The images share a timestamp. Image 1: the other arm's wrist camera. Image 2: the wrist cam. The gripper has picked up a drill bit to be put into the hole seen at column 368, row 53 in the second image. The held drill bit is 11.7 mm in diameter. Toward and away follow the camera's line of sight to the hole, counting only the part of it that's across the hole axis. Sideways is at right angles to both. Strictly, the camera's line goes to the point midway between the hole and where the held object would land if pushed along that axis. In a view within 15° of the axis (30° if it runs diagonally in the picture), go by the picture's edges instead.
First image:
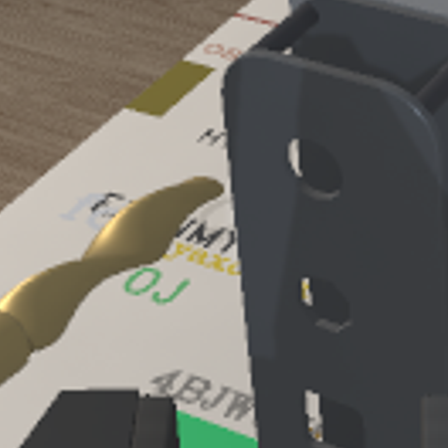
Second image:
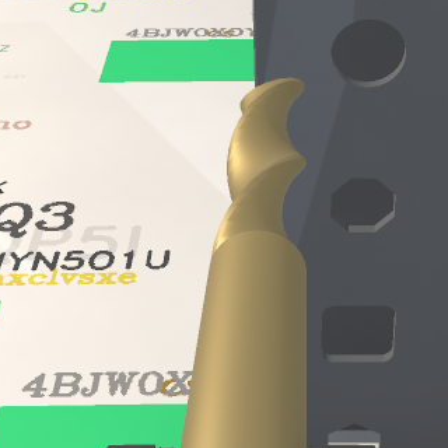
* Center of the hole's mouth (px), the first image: (312, 169)
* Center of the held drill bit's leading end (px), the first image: (201, 189)
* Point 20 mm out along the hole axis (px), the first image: (255, 226)
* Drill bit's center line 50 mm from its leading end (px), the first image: (25, 322)
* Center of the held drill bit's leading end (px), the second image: (272, 95)
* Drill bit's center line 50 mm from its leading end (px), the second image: (259, 248)
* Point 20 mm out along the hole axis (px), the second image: (375, 107)
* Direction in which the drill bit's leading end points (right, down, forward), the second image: [0.01, -0.43, 0.90]
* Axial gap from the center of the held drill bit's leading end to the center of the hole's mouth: 13.5 mm
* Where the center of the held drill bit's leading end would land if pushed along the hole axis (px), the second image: (273, 60)
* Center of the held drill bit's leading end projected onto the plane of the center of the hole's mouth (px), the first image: (240, 152)
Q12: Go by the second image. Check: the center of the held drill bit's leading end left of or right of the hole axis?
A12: Left
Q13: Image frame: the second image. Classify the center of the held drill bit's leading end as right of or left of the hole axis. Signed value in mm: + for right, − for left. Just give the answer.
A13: -17.0
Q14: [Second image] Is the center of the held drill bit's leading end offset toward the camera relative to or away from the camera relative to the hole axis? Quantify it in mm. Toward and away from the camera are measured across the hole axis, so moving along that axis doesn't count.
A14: Away, 0.5 mm
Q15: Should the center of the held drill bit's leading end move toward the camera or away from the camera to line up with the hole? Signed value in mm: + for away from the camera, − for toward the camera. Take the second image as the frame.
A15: -0.5
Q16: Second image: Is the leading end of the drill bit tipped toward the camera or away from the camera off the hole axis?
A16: Away
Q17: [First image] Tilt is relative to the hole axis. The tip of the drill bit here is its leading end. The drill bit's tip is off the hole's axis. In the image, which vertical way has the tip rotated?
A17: Down
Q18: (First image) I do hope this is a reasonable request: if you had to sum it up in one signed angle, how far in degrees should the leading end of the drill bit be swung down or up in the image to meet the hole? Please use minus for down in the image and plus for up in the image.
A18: +4°
